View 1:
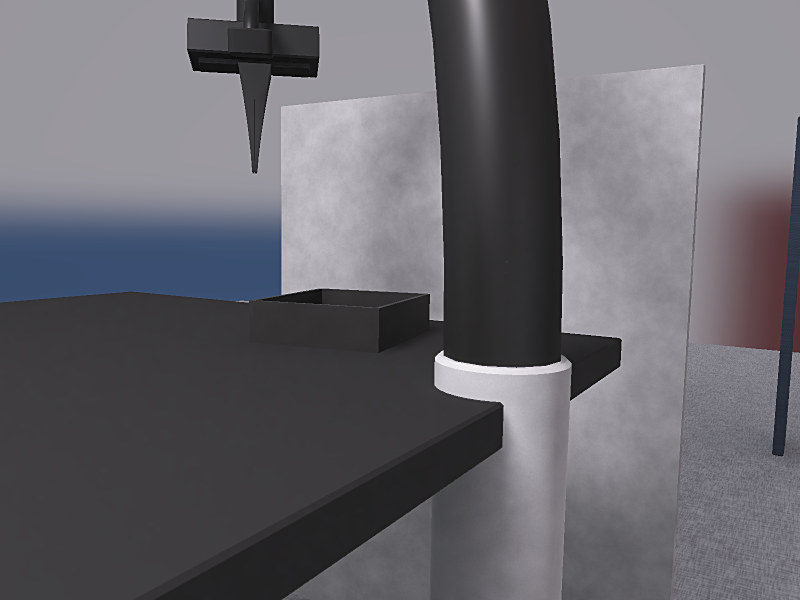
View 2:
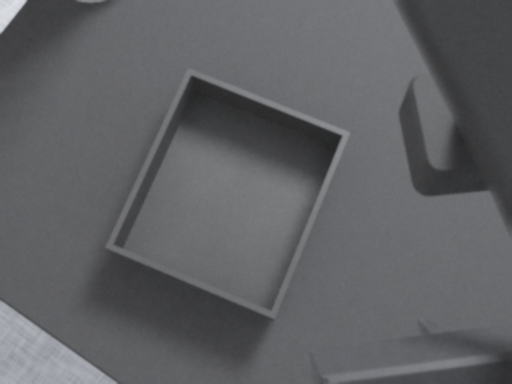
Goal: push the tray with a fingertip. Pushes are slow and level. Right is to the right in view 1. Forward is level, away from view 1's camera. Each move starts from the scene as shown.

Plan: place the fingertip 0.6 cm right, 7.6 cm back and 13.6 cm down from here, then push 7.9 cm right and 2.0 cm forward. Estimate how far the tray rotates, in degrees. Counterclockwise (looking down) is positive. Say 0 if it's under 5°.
-18

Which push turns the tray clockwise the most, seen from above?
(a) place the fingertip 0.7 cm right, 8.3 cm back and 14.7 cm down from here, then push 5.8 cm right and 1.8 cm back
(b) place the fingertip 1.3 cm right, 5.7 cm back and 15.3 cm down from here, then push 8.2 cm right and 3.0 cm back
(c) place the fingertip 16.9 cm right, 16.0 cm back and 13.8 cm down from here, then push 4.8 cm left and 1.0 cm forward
(c)

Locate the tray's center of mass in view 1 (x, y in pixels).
(345, 323)

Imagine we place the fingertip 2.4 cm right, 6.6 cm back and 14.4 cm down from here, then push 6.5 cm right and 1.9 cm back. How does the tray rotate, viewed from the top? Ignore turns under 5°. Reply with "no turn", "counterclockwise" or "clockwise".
no turn

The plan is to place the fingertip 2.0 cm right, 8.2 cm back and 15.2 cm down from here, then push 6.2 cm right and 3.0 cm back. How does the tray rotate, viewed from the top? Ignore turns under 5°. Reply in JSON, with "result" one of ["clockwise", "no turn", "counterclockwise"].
{"result": "counterclockwise"}

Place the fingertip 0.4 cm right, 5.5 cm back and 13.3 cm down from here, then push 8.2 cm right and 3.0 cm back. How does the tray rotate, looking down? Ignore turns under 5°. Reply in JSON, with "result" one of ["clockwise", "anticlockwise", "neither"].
{"result": "neither"}

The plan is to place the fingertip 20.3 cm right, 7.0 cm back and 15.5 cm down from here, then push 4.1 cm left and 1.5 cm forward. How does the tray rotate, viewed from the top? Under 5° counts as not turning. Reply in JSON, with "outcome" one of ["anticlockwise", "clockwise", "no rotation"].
{"outcome": "anticlockwise"}

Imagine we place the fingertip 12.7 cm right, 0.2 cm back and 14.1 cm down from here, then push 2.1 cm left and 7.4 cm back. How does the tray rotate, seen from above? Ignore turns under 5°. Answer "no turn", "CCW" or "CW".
no turn

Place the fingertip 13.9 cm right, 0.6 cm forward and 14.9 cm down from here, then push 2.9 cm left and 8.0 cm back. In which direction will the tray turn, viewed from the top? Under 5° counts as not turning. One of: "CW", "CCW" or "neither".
neither

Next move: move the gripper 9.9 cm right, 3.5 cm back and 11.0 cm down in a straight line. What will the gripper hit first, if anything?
Nothing
